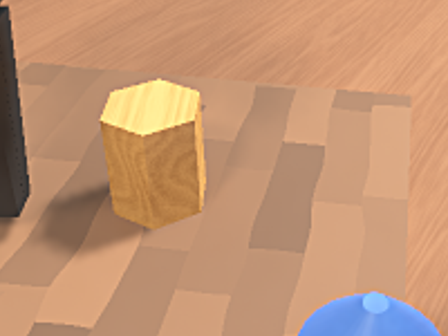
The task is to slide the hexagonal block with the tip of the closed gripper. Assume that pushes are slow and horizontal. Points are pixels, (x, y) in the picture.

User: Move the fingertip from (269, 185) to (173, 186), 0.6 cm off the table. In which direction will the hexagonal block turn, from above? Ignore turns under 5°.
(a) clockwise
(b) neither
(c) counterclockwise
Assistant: b
